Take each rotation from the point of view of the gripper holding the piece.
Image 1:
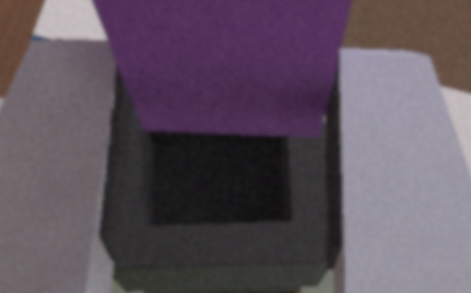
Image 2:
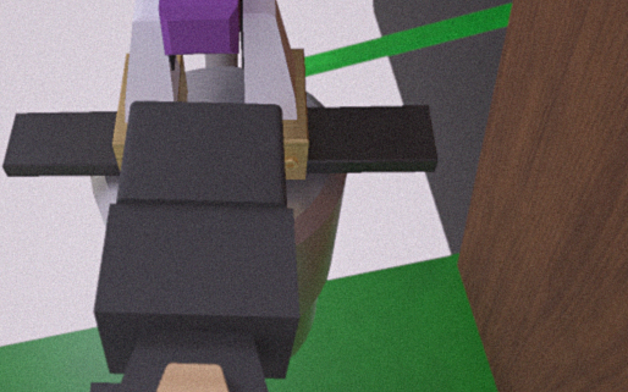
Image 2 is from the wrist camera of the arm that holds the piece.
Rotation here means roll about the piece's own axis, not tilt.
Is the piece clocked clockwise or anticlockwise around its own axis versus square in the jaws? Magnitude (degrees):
0 degrees
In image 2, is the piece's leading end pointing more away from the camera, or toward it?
Away
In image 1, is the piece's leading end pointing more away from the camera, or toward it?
Toward
